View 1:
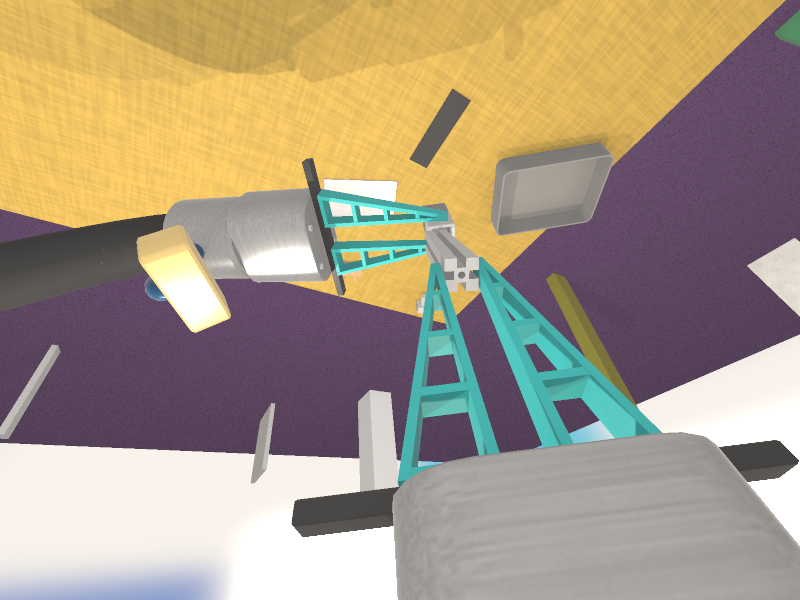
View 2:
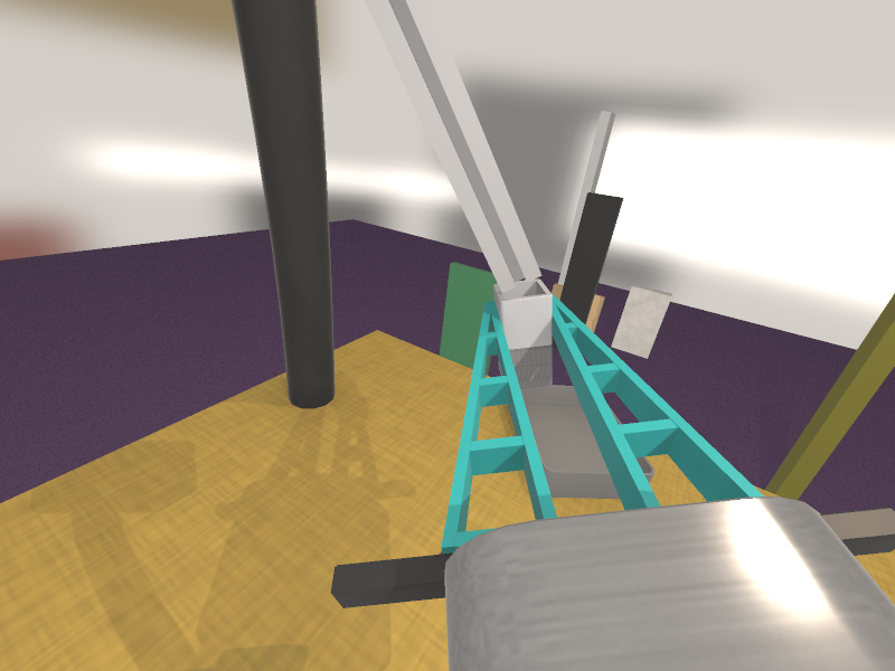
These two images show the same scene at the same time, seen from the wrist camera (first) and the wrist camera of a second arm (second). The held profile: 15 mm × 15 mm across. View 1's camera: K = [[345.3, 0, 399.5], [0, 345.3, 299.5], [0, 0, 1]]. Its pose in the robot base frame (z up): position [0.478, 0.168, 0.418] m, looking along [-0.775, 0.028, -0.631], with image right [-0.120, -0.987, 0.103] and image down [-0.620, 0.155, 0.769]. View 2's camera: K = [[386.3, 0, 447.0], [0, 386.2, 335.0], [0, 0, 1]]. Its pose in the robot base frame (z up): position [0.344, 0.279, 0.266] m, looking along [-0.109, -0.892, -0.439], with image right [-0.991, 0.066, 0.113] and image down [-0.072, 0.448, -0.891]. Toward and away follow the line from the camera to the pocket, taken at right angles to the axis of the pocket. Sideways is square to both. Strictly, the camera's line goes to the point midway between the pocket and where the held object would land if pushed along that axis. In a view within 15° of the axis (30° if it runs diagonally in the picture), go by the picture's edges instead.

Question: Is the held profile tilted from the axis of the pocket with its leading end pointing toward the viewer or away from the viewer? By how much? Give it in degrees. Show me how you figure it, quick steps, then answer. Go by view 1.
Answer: If it were straight, the held profile would be seen about 29° from end-on
It's seen about 10° from end-on
Its tail end leans 29 - 10 = 19° toward the viewer, so its leading end points away from the viewer
So: 19° away
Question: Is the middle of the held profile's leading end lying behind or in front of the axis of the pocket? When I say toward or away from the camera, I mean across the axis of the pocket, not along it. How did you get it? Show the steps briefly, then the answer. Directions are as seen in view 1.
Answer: View 1: leading end at (435, 240), pocket at (442, 237)
View 2: leading end at (518, 276), pocket at (521, 289)
Let g be the gap along the axis, d the offset away from view 1's camera, and s the offset to the right in view 1
s ≈ -5.5 mm
In view 1 it looks 0.6 mm out along the axis: 0.49 g + 0.87 d + 0.02 s = 0.6
In view 2 it looks 4.6 mm out along the axis: 0.93 g + 0.15 d + 0.33 s = 4.6
Solving: g = 7.4 mm, d = -3.4 mm
So: In front
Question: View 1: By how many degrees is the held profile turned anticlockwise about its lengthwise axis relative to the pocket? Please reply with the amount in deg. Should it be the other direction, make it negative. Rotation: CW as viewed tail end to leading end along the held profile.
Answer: -4
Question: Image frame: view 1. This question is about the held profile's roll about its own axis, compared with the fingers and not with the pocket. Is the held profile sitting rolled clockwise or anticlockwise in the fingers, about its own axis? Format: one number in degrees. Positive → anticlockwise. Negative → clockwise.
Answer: -4
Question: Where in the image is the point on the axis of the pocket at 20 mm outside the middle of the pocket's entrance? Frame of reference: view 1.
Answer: (446, 250)
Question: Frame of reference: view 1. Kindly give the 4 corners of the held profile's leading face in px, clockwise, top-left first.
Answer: (424, 230), (445, 229), (445, 250), (425, 251)
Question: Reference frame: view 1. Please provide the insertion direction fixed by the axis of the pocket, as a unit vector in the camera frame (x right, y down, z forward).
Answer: [-0.07, -0.61, 0.79]
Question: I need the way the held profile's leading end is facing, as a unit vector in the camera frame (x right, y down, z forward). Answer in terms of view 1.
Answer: [-0.01, -0.30, 0.95]
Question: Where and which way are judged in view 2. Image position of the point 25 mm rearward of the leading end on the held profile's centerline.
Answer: (491, 215)
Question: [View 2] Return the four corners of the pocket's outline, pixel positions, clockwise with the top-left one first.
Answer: (498, 284), (536, 280), (546, 293), (504, 298)
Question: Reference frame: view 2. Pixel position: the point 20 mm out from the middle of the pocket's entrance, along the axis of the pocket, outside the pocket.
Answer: (519, 238)
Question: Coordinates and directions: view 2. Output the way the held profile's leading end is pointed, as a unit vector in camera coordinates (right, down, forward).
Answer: [0.45, 0.78, 0.44]
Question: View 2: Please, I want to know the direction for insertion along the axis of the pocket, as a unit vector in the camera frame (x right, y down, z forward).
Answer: [0.12, 0.88, 0.45]
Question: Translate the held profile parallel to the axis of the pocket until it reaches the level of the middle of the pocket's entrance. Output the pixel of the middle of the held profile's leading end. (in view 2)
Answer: (519, 295)
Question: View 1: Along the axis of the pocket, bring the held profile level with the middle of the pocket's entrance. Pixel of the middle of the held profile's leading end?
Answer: (433, 236)
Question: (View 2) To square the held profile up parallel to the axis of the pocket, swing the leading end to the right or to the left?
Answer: Left
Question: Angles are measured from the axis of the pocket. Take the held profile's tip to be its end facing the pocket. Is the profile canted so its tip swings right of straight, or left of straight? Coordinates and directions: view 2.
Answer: Right
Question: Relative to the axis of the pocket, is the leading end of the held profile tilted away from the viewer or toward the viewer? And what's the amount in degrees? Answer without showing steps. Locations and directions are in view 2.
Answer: 5° away
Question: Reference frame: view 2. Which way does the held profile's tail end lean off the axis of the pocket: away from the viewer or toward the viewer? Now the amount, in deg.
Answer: 5° toward
